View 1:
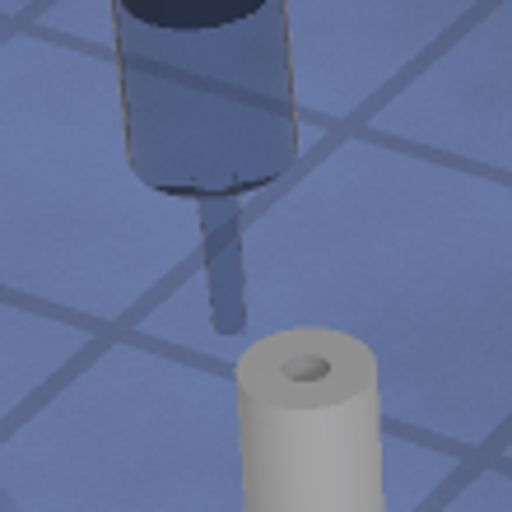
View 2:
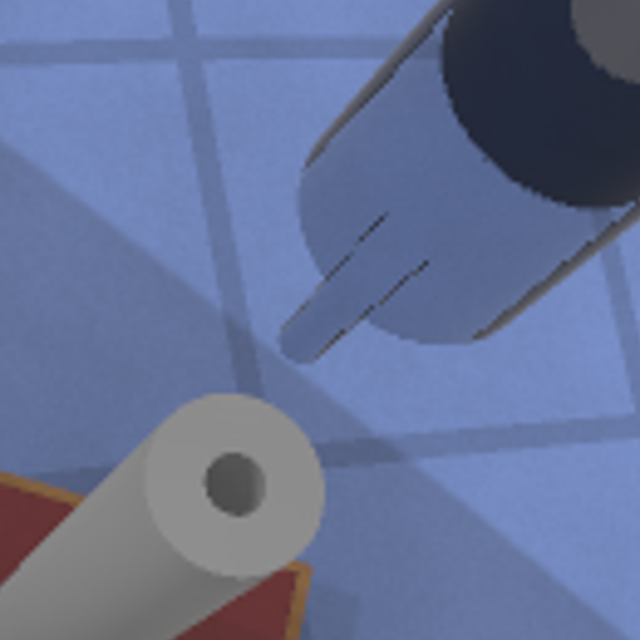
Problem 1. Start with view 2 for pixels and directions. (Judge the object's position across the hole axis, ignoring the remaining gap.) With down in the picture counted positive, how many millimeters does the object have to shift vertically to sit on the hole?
7 mm
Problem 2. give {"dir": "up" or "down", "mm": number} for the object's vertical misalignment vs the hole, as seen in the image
{"dir": "up", "mm": 7}
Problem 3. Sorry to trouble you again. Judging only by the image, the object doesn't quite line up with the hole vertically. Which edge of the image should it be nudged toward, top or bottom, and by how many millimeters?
Bottom, 7 mm
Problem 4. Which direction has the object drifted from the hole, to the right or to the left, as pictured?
It has drifted to the right.
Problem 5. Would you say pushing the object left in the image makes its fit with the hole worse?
No
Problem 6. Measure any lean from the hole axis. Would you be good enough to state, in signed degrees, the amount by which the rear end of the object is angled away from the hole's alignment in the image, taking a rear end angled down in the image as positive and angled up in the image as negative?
-2°
